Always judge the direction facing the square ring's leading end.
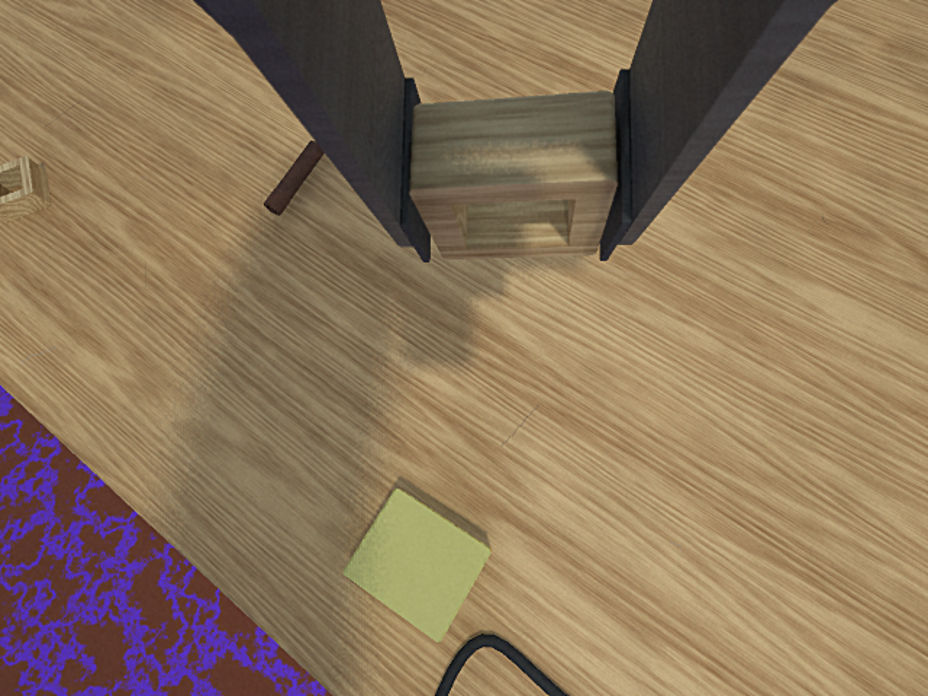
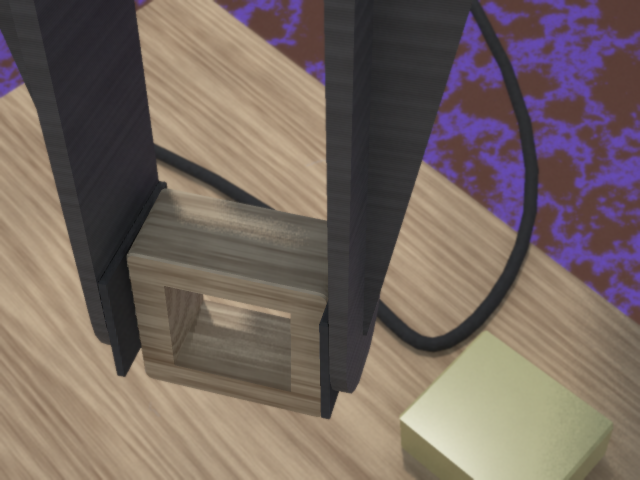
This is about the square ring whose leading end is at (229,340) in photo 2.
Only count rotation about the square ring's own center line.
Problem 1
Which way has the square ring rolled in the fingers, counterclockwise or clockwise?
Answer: Clockwise

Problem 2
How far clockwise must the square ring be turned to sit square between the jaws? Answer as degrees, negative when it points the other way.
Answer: -3
